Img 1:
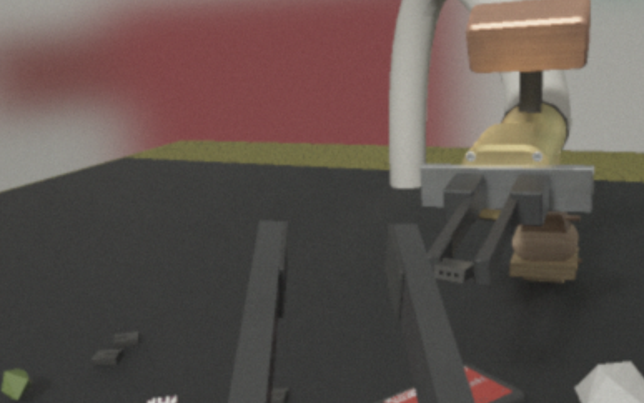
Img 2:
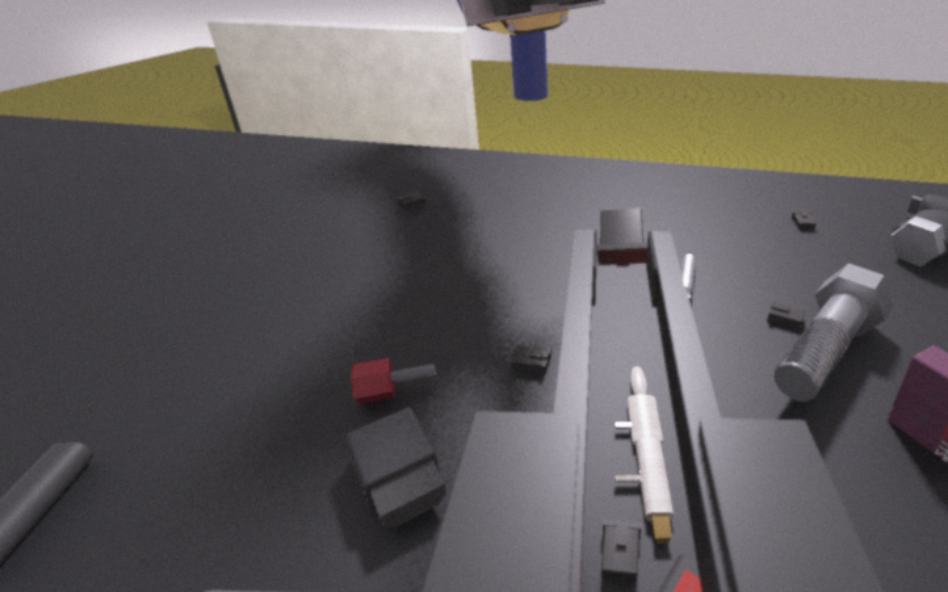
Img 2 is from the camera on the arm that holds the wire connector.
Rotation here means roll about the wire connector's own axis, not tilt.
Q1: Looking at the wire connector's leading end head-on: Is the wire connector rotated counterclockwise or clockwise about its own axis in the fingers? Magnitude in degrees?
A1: clockwise, 6°
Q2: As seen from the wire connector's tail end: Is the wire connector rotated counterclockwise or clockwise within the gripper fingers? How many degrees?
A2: counterclockwise, 6°
